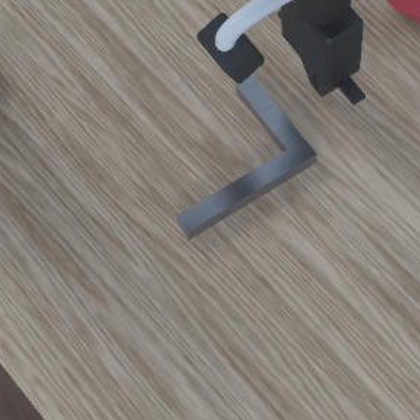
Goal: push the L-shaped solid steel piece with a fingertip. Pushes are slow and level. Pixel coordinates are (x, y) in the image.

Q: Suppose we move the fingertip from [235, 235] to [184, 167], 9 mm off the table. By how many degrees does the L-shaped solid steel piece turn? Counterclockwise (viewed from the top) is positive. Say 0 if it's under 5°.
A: -38
